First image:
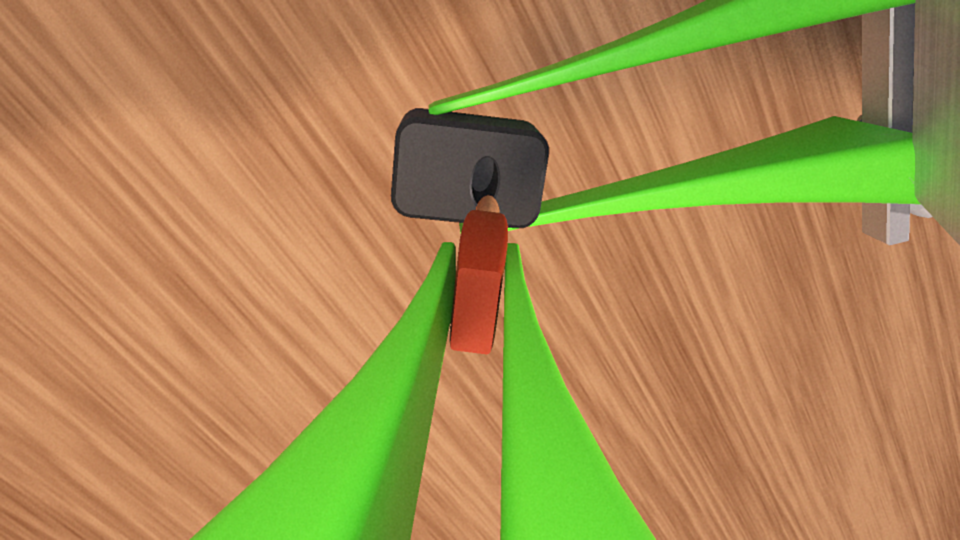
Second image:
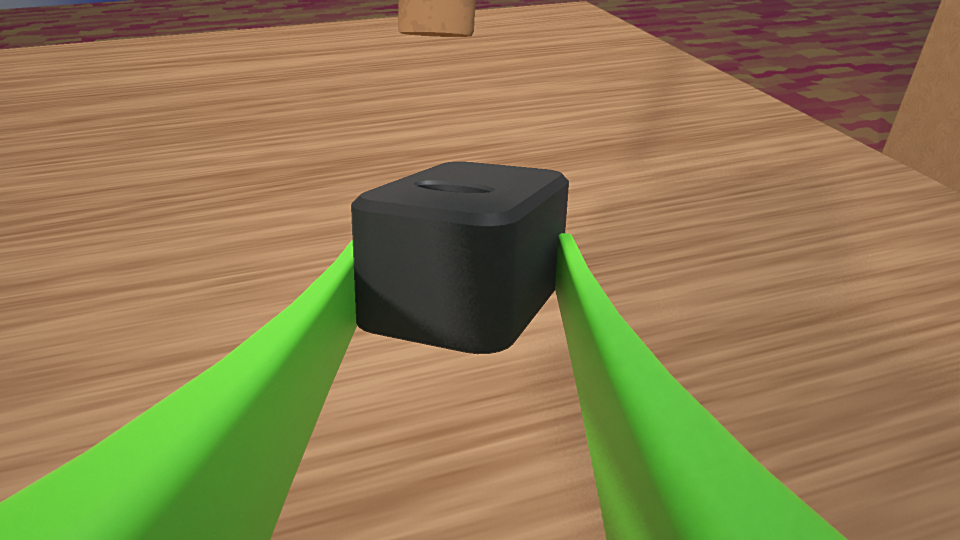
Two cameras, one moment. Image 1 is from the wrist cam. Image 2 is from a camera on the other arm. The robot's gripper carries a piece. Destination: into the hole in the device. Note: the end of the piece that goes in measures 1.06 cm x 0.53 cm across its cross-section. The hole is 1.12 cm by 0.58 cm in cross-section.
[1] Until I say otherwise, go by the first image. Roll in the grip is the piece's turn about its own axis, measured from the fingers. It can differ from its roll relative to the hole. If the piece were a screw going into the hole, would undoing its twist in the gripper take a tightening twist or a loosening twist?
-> It would take a loosening twist of 6 degrees.
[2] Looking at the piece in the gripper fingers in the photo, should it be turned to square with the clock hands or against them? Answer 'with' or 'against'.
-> against
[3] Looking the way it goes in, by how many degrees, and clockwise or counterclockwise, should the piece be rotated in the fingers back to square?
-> It should be rotated 6° counterclockwise back to square.
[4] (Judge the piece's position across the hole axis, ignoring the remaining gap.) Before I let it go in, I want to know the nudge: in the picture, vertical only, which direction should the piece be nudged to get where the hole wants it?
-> Up
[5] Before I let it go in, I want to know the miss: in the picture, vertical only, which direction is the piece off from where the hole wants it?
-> Down
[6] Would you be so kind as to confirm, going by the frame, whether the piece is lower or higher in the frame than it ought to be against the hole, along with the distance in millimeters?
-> Lower, 3 mm
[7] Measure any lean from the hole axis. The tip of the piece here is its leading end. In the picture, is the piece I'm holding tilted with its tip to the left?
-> No
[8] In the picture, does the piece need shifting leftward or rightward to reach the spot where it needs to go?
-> It needs shifting rightward.
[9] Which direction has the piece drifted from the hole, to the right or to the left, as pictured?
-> It has drifted to the left.
